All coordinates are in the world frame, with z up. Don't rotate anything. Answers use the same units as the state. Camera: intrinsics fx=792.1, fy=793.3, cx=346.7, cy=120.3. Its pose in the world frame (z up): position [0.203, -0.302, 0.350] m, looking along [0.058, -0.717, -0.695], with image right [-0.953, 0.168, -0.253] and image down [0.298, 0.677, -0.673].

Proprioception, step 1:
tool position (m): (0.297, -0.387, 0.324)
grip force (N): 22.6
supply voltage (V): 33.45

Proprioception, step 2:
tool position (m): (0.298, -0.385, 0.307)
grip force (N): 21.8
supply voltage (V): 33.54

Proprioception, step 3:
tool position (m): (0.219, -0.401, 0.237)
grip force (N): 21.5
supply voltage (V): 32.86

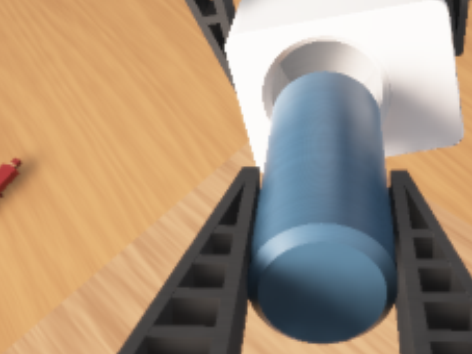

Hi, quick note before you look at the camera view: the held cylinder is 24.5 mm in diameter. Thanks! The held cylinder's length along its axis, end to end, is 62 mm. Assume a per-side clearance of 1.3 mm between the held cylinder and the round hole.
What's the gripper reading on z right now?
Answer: 0.237 m
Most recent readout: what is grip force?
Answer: 21.5 N
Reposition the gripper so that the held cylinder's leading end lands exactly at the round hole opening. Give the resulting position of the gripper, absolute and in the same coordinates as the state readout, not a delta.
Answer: (0.218, -0.411, 0.234)
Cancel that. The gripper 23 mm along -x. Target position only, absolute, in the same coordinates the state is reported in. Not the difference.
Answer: (0.196, -0.401, 0.237)
